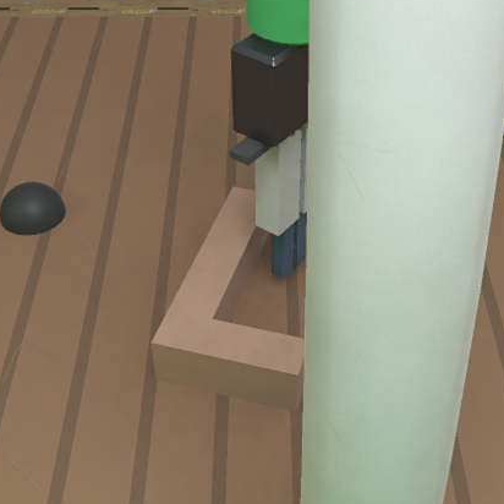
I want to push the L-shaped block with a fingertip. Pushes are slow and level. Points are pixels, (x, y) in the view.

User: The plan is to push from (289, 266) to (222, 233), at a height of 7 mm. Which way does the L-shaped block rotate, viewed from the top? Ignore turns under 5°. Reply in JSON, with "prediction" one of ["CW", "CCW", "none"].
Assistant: {"prediction": "CCW"}
